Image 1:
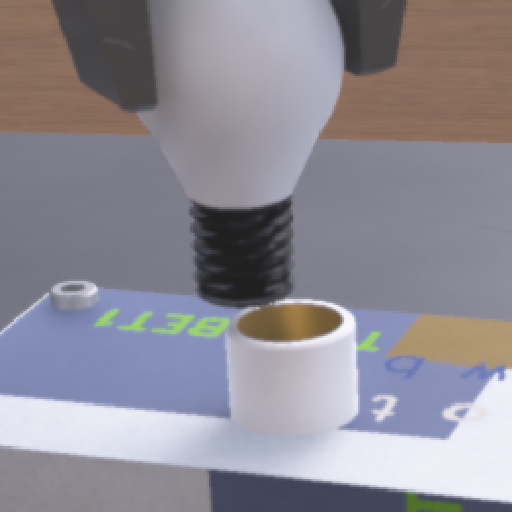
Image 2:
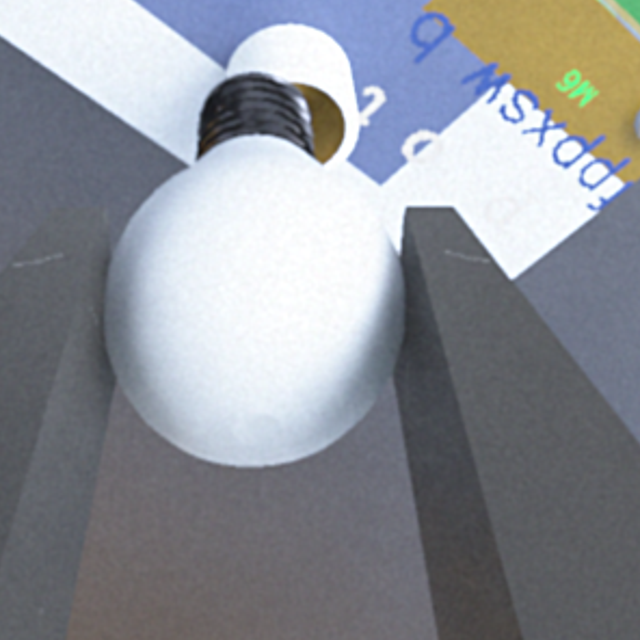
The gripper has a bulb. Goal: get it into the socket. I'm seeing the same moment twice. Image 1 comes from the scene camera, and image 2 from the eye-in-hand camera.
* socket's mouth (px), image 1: (289, 322)
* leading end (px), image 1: (244, 290)
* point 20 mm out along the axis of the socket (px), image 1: (280, 151)
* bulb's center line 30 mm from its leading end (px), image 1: (233, 27)
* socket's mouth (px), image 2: (290, 129)
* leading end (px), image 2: (254, 116)
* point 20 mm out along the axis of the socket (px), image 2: (297, 249)
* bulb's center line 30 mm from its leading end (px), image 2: (256, 336)
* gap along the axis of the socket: 3.3 mm
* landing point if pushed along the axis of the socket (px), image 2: (255, 100)
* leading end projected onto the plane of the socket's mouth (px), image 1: (246, 317)

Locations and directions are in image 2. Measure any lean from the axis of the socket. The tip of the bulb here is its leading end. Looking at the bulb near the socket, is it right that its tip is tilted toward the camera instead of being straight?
Yes

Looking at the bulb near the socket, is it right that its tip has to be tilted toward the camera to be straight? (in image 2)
No

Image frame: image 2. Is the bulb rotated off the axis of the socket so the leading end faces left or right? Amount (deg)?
left, 1°

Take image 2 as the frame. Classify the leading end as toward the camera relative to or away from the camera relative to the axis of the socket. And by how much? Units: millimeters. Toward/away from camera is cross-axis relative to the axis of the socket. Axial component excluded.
toward, 4.0 mm

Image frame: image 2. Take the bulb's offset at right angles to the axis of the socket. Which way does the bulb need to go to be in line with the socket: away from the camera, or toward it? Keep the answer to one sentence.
It needs to go away from the camera.
